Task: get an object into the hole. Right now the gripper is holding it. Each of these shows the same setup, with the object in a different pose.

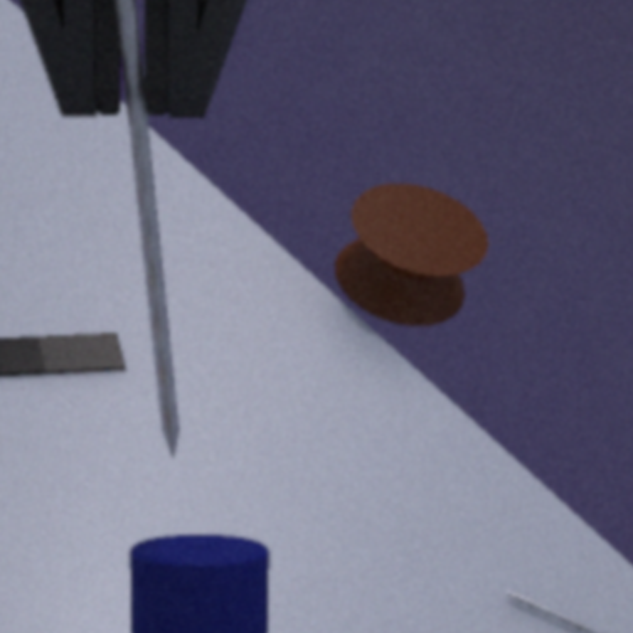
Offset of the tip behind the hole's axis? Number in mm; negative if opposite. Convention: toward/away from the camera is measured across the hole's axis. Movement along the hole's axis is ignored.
0.1
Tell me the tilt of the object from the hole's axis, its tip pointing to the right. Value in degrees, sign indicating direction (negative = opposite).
6
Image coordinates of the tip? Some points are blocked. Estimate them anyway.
(173, 457)

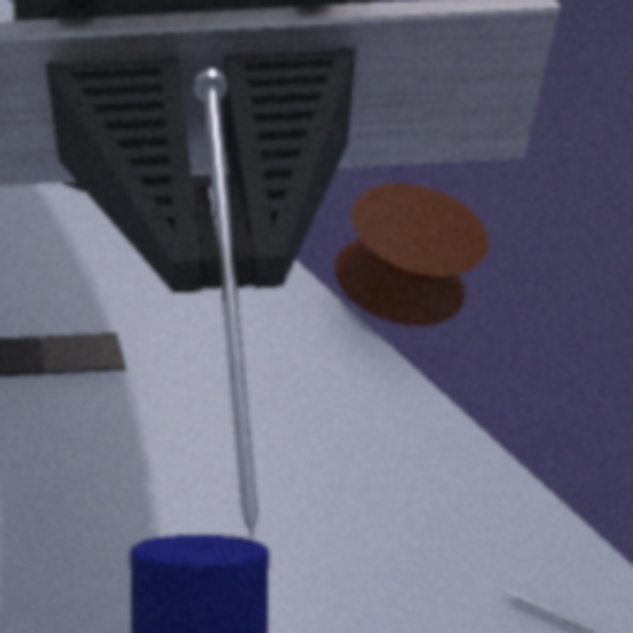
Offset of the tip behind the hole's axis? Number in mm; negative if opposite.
1.9
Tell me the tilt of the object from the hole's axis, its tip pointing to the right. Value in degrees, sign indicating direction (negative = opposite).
5
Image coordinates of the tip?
(252, 536)

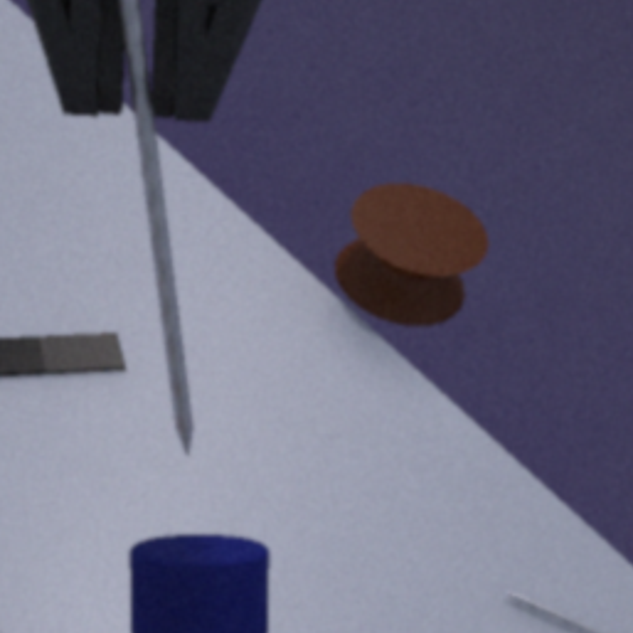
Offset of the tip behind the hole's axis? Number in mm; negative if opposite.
-0.1
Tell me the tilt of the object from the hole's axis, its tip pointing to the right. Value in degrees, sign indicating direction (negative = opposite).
7
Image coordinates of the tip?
(187, 455)

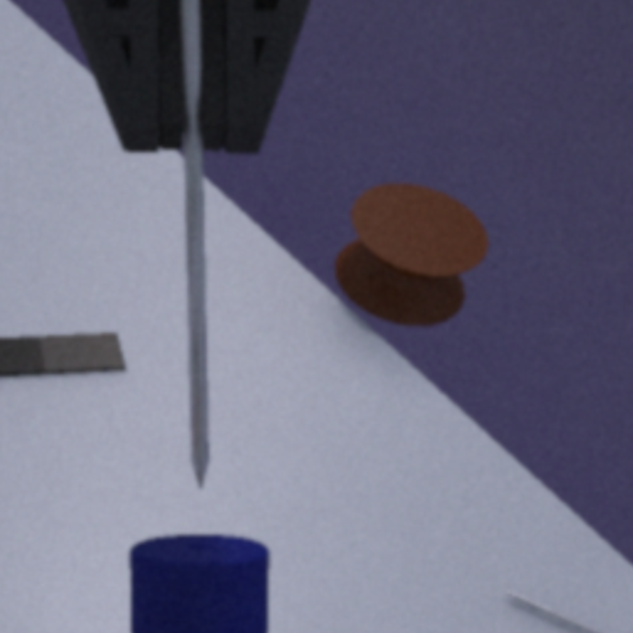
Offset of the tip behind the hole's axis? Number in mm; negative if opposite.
-1.3
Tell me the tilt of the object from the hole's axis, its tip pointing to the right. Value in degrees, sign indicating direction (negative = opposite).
1
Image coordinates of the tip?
(200, 488)

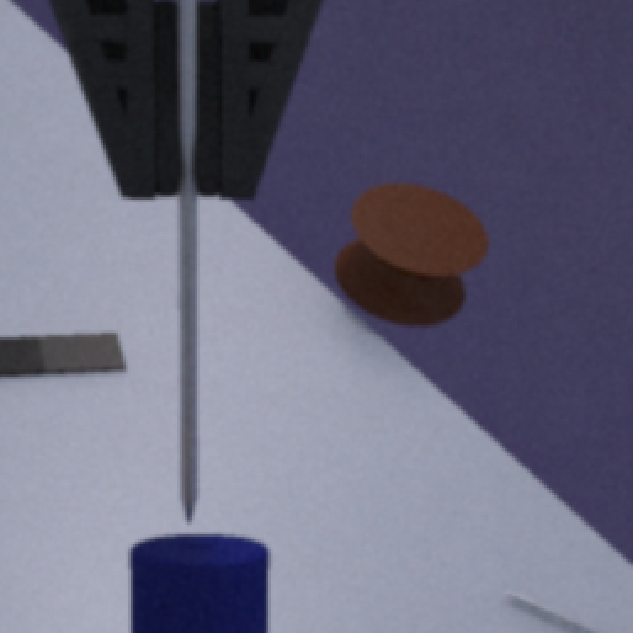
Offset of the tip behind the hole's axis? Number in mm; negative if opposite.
1.3
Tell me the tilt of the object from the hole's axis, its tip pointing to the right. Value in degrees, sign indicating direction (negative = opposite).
0
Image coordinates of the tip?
(188, 523)

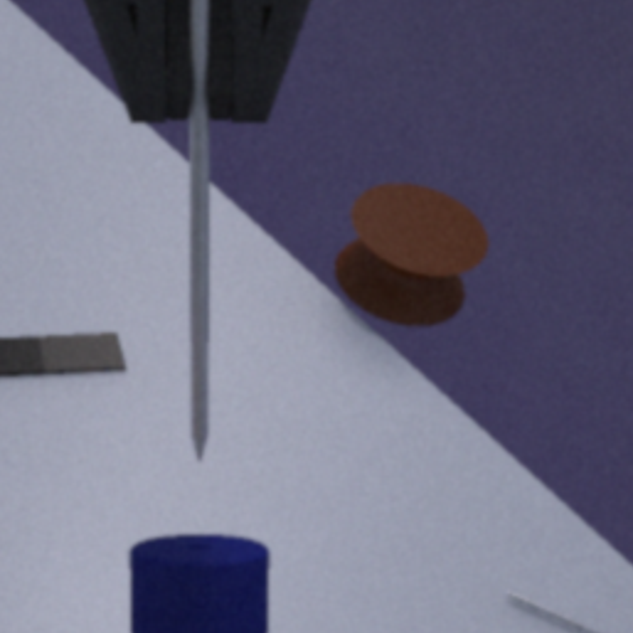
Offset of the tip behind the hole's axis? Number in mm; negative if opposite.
0.0
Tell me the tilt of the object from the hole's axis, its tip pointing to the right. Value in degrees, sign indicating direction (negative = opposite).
0
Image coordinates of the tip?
(199, 461)

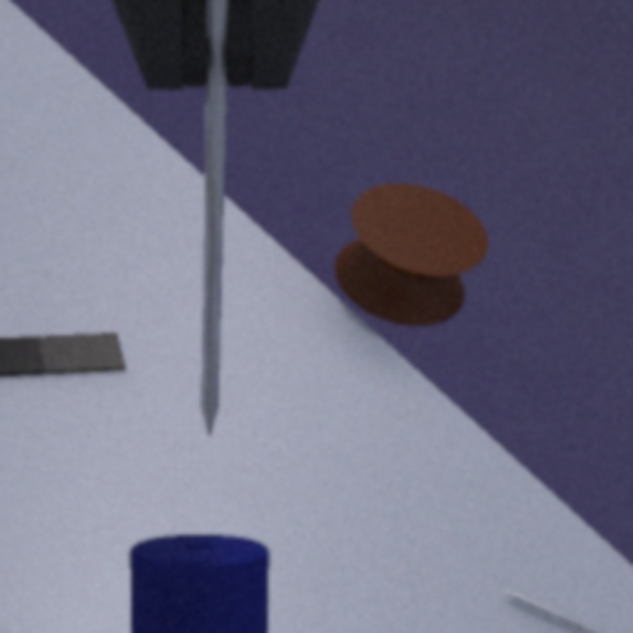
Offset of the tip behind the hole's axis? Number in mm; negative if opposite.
0.0
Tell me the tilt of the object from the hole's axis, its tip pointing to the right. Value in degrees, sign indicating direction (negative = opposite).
-1
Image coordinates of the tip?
(209, 435)
